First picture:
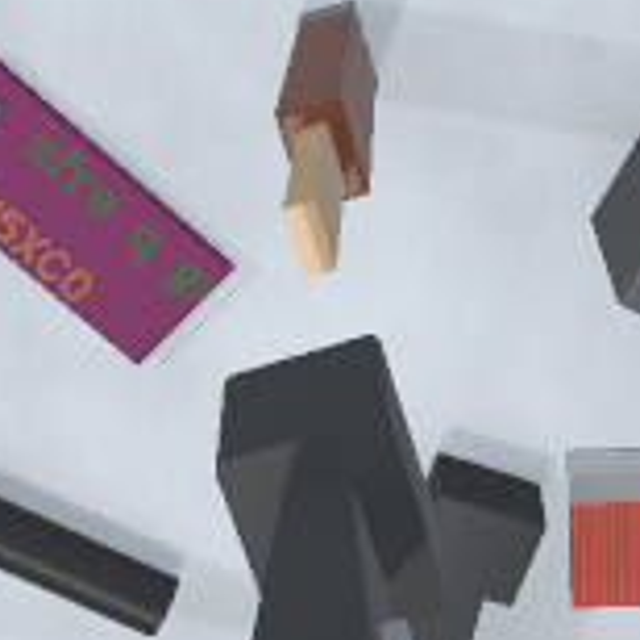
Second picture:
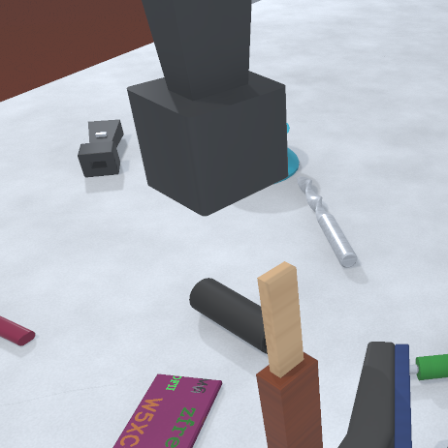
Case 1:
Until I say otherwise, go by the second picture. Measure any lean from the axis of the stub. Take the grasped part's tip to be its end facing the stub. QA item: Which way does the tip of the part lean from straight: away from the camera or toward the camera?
The tip leans 3° away from the camera.
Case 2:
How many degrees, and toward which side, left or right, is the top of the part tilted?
2 degrees, right
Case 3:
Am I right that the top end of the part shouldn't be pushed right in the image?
Yes
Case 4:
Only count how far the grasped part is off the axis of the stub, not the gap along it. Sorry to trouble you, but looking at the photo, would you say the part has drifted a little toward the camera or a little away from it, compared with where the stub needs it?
toward
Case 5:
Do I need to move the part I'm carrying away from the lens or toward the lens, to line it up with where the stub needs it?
I need to move it away from the lens.
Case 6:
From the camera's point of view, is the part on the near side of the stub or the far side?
The near side.
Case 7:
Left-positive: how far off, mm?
8.0 mm
